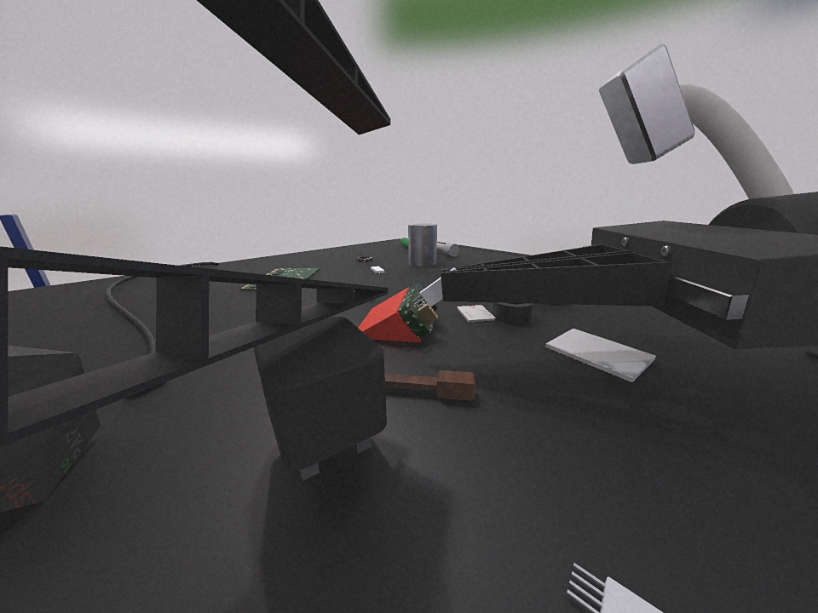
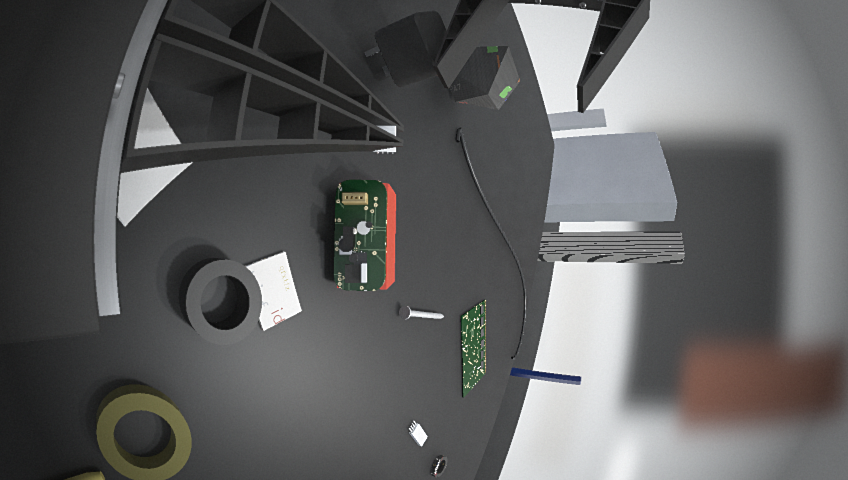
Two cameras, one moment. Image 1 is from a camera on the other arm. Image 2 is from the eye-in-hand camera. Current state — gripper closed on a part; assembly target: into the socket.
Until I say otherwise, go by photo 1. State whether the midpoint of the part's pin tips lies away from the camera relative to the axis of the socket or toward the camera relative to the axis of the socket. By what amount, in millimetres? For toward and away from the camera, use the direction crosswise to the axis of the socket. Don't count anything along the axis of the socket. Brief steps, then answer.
Photo 1: tip at (416, 305), socket at (432, 310)
Photo 2: tip at (385, 152), socket at (353, 197)
Let g be the gap along the axis, d the offset away from photo 1's camera, and s the offset downward in photo 1
s ≈ -8.9 mm
In photo 1 it looks -7.2 mm out along the axis: 0.96 g + 0.27 d + 0.01 s = -7.2
In photo 2 it looks 27.7 mm across the axis (right is positive): -0.86 d - 0.5 s = 27.7
Solving: g = 0.2 mm, d = -27.0 mm
=> Toward, 27.0 mm
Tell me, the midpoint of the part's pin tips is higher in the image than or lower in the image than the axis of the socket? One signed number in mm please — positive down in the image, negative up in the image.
-8.9
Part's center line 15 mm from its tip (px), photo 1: (434, 292)
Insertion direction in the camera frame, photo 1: [-0.78, 0.54, 0.33]
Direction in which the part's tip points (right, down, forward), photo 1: [-0.77, 0.54, 0.34]
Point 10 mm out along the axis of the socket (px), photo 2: (350, 194)
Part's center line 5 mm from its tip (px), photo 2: (384, 150)
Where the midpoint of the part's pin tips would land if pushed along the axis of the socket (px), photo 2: (385, 153)
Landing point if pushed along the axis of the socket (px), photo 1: (415, 306)
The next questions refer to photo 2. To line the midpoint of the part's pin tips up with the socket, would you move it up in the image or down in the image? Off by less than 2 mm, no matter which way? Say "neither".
Down
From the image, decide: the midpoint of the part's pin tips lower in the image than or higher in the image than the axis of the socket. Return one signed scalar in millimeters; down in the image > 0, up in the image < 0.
-23.5
